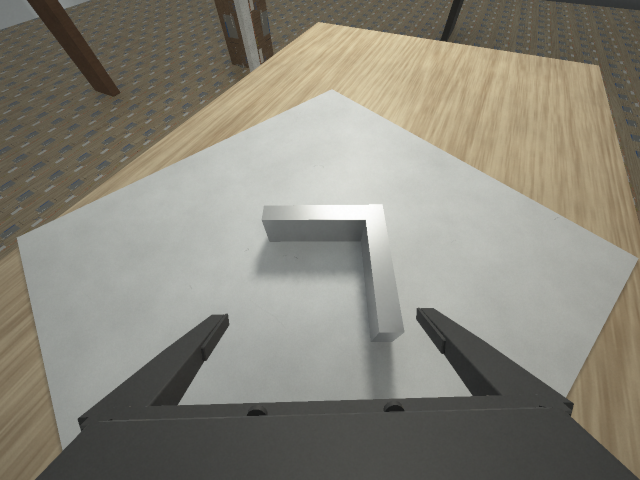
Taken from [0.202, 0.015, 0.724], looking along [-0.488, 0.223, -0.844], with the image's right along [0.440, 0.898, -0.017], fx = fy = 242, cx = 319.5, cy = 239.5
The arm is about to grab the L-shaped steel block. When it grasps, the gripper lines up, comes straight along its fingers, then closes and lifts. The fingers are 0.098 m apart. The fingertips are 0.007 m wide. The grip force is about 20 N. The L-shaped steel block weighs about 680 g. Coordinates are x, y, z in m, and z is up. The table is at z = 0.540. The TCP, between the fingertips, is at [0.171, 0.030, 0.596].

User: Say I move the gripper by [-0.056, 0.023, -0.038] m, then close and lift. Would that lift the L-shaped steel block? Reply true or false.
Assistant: false

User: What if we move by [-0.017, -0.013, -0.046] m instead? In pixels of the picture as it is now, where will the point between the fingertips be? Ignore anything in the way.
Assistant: [296, 319]

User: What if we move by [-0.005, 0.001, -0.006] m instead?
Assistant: [320, 309]

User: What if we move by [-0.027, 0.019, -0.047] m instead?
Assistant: [329, 289]

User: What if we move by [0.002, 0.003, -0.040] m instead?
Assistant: [327, 332]

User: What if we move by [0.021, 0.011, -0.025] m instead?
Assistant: [356, 352]

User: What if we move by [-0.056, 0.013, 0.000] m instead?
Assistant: [301, 228]

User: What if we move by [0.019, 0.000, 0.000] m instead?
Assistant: [339, 351]
